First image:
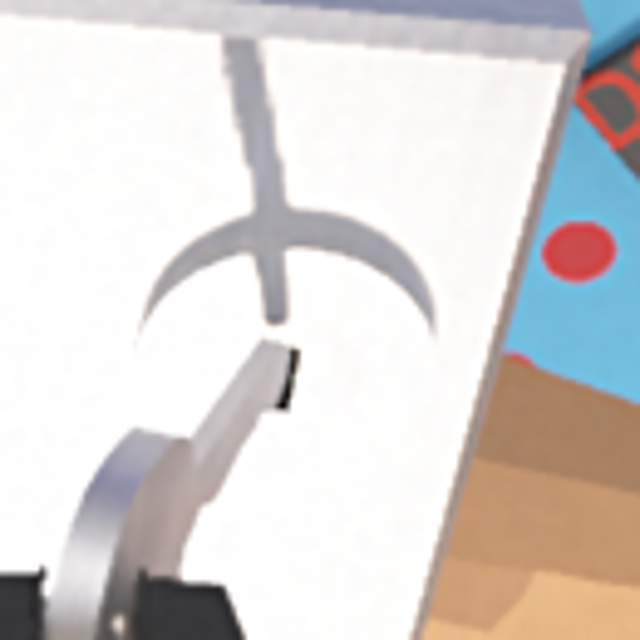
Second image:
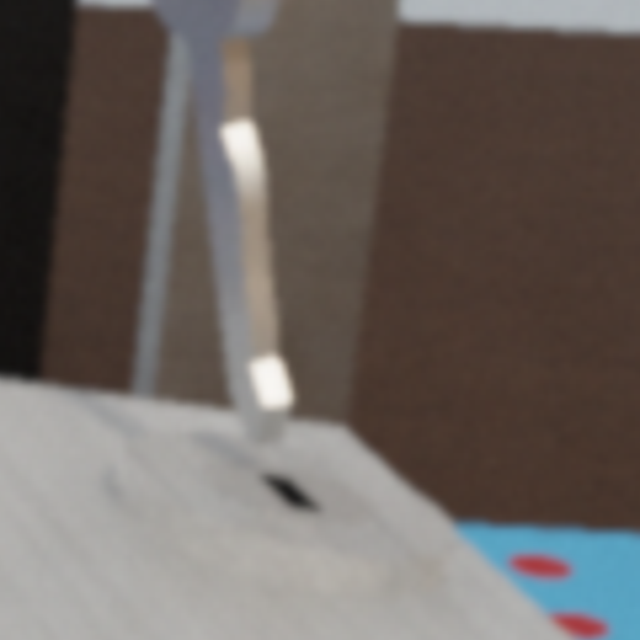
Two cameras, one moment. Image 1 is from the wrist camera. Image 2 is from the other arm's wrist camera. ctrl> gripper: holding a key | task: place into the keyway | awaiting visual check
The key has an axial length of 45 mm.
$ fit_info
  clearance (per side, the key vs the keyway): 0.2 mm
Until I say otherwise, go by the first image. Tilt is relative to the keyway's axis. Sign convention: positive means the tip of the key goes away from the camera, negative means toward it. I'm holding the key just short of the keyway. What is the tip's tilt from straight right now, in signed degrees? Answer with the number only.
14
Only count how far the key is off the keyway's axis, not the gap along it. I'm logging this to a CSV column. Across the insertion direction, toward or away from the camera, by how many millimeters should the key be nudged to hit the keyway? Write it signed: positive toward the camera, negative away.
-3.6
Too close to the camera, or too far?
Too close.
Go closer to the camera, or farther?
Farther.
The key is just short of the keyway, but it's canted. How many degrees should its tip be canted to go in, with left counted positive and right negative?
+16°
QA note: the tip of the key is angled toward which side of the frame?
Right
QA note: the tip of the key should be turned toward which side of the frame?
Left
